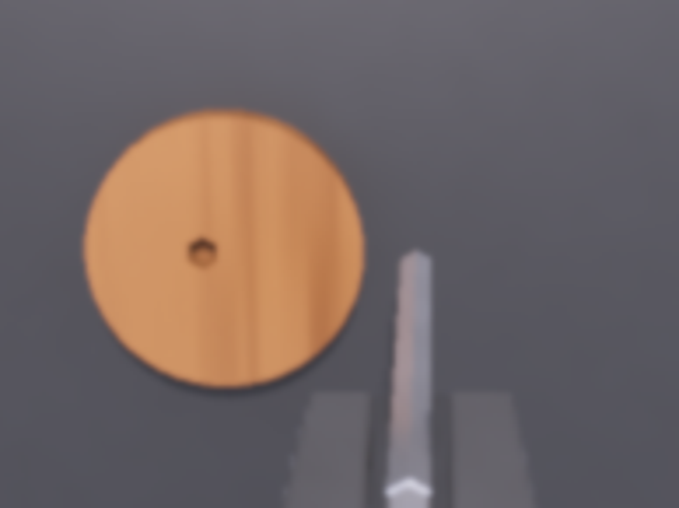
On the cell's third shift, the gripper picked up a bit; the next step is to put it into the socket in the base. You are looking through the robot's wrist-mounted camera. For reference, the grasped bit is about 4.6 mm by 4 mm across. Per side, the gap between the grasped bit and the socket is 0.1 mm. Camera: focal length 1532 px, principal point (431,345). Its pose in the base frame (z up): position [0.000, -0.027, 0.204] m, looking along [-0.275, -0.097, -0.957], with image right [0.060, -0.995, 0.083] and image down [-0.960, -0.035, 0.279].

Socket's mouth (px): (202,253)
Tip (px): (416,266)
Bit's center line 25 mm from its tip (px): (414,326)
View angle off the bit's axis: 17°
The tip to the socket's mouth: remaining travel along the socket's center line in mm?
Hard to tell when looking along the axis: probably 0 to 16 mm. A side view would settle it.
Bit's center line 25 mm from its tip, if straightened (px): (431,314)
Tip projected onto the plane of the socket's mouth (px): (409,245)
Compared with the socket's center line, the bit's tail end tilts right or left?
Left
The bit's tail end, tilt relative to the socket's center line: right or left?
Left
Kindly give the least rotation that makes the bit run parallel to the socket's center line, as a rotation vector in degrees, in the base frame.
[5, 4, 0]
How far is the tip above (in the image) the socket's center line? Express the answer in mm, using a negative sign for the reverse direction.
0.5
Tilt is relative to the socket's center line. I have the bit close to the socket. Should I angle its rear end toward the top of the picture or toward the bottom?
Top
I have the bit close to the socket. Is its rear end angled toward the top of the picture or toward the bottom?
Bottom
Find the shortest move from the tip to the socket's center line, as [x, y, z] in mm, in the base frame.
[-2.3, 29.4, 0.0]
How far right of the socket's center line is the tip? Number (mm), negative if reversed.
29.5
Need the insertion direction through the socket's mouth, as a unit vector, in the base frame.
[0.00, 0.00, -1.00]
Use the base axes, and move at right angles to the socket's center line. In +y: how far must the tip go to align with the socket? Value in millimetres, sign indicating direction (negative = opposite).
29.4
